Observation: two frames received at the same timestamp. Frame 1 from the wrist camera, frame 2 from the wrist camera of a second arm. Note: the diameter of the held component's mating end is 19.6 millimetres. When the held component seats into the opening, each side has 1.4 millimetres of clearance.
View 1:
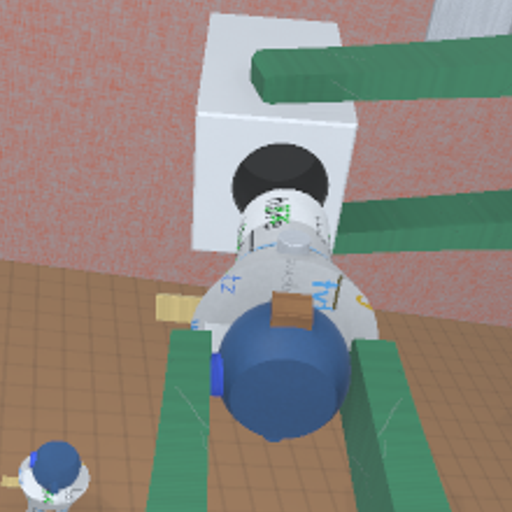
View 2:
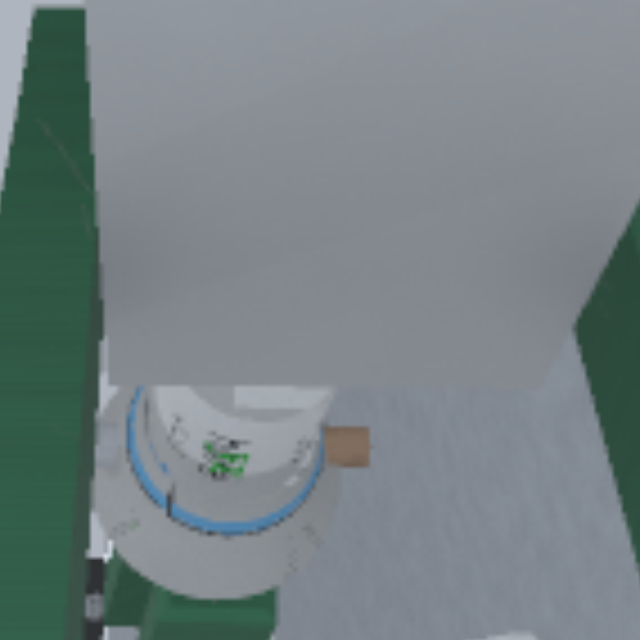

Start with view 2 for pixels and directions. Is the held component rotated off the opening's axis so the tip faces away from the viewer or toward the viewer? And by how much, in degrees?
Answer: toward, 1°

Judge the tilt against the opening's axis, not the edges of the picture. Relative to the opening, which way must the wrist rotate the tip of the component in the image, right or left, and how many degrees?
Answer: Left, 5 degrees

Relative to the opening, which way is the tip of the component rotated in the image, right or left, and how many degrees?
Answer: Right, 5 degrees

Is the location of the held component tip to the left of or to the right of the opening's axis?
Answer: left

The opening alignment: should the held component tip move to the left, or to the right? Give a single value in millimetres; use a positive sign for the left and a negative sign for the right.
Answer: -2.6
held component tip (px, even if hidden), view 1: x=283, y=228
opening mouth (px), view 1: x=280, y=188
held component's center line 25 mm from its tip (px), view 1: x=283, y=292
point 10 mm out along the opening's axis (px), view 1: x=280, y=210
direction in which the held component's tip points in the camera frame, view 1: [0.06, -0.65, 0.76]
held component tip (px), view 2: x=258, y=336
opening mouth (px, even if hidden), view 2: x=301, y=230
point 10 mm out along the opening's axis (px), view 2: x=292, y=282
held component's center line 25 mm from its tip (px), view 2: x=229, y=423
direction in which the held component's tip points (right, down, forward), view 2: [0.12, -0.57, -0.82]
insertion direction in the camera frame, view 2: [0.04, -0.59, -0.80]
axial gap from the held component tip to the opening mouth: 21.7 mm
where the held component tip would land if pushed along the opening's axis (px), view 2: x=272, y=231
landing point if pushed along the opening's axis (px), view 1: x=281, y=178
